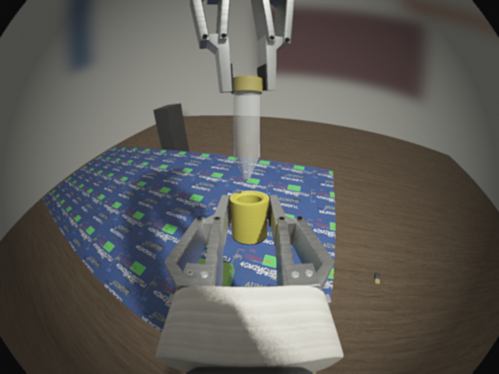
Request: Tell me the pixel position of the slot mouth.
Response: (249, 197)

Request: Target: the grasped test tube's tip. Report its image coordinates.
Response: (246, 178)

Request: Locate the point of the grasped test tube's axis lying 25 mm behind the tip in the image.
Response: (246, 152)

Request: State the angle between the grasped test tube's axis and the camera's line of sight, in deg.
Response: 73.9

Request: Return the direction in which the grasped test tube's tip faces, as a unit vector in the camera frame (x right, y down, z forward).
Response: [0.00, 0.95, 0.32]

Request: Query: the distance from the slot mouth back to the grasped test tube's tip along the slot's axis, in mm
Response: 20.0

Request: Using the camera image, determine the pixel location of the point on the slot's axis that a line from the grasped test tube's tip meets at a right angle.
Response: (249, 178)

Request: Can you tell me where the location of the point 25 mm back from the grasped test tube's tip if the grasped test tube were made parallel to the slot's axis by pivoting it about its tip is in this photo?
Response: (246, 152)

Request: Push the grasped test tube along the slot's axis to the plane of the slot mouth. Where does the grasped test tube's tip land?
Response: (246, 197)

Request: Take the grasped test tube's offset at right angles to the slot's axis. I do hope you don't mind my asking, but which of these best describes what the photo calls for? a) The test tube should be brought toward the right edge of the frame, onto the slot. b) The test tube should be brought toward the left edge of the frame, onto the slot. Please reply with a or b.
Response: a

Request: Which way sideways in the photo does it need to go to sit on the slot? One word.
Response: right

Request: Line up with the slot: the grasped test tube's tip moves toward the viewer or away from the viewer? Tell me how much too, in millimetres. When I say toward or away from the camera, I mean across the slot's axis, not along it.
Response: Can't tell exactly from this view: somewhere between 2.0 mm toward and 10.0 mm away. I'd look again from closer, or from another side.
